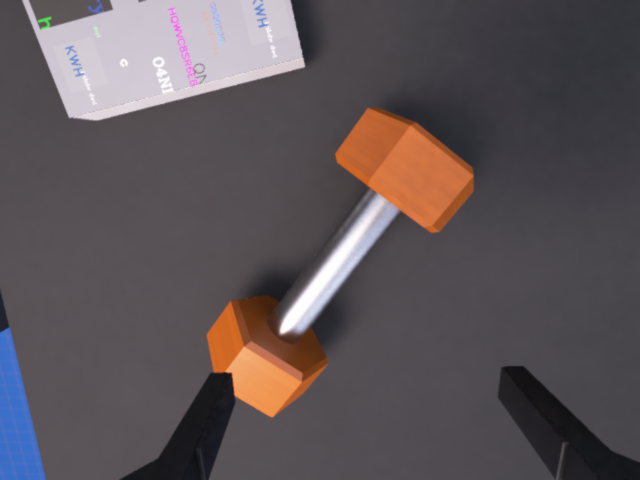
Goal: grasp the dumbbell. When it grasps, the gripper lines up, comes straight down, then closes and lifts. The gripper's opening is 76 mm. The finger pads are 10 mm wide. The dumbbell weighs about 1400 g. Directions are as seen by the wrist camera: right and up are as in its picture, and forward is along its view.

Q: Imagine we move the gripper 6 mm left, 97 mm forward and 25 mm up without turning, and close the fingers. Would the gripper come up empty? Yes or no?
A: Yes

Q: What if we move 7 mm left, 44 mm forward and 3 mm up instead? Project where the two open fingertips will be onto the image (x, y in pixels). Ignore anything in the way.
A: (243, 334) and (424, 330)
